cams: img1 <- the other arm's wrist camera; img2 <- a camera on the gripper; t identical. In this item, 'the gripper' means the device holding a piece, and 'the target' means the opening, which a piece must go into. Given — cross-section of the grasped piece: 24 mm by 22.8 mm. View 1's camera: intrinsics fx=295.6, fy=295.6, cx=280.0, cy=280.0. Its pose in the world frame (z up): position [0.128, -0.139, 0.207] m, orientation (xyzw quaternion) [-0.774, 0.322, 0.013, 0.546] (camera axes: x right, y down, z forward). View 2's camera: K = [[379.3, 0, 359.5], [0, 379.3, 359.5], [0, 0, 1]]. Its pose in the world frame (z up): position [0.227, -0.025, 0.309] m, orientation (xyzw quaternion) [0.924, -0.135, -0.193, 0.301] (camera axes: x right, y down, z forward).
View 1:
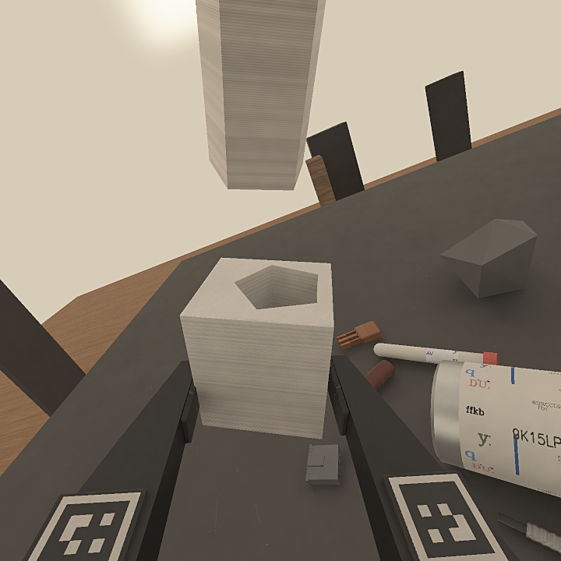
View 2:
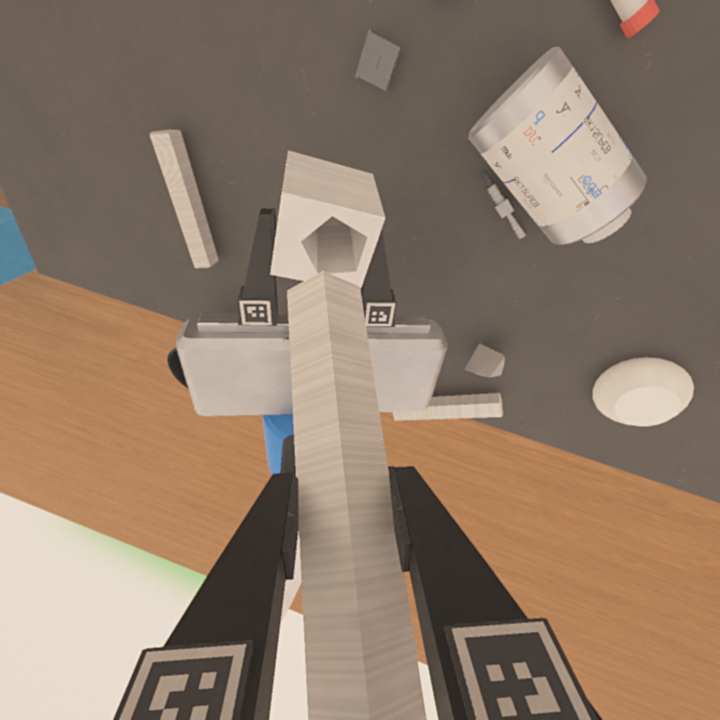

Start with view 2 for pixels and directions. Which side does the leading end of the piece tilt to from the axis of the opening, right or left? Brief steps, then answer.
Leading end at (324, 295)
50 mm back along its center line: (338, 439)
If it were straight, that would be at (328, 415)
The difference has a component of 8.7 px right
At about 3.78 px/mm, that's 8.7 / 3.78 = 2.3 mm
Its back end leans asin(2.3 / 50) = 3° that way, so its leading end points left
=> left
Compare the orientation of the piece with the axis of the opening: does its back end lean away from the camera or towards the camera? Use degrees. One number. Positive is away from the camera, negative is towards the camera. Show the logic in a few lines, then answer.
If it were straight, the piece would be seen about 36° from end-on
It's seen about 53° from end-on
Its back end leans 53 - 36 = 17° away from the camera, so its leading end points towards the camera
=> +17
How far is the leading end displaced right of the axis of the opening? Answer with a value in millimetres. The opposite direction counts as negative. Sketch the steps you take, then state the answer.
Leading end at (324, 295), opening at (335, 249)
Gap along the axis ≈ 32.9 mm
Pushed straight in, it lands at (322, 246)
Its miss has a component of 12.4 px left
Scale that way ≈ 2.49 px/mm
Offset = 12.4 / 2.49 = 5.0 mm
=> -5.0
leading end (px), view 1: (258, 169)
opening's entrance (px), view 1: (279, 285)
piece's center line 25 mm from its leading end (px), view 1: (262, 40)
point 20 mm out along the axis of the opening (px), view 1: (279, 220)
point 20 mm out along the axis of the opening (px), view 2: (337, 277)
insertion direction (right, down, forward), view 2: [-0.08, -0.72, 0.69]
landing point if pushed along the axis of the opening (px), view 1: (262, 284)
